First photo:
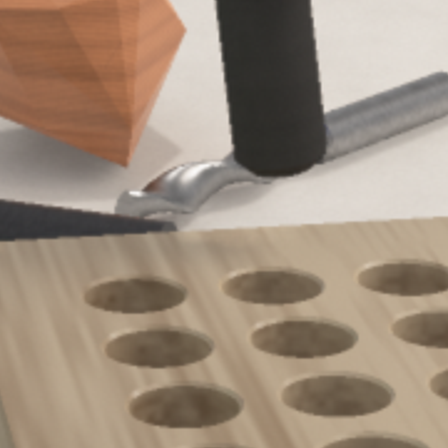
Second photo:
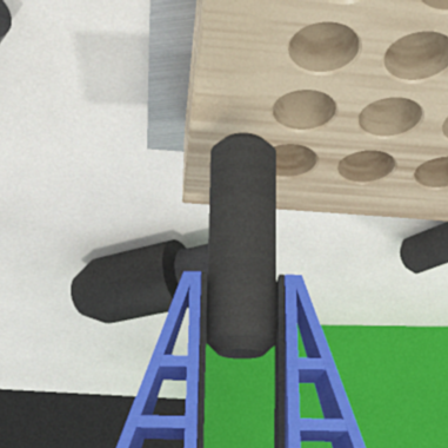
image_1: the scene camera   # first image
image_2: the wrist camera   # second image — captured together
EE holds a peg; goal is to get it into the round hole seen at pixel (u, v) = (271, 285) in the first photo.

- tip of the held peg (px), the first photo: [282, 166]
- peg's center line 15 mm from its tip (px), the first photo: [266, 32]
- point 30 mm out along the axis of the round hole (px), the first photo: [277, 3]
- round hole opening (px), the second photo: [304, 112]
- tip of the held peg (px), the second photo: [243, 143]
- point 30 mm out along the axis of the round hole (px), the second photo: [309, 279]
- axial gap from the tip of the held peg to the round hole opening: 9 mm
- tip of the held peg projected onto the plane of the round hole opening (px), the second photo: [243, 94]
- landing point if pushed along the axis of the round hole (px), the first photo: [280, 249]
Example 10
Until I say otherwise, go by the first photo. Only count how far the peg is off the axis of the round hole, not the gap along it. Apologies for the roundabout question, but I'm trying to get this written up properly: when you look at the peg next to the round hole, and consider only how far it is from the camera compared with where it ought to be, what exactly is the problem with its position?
It's too far from the camera
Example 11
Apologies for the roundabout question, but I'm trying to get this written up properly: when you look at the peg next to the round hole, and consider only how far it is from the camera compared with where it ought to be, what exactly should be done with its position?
Move it closer to the camera
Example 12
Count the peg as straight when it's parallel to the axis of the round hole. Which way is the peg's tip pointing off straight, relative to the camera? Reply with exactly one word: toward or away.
away
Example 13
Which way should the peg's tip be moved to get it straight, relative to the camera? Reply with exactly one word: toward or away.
toward
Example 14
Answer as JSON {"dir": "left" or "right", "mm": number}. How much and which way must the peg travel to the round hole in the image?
{"dir": "left", "mm": 1}
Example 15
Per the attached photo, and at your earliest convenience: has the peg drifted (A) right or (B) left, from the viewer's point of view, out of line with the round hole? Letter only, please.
A
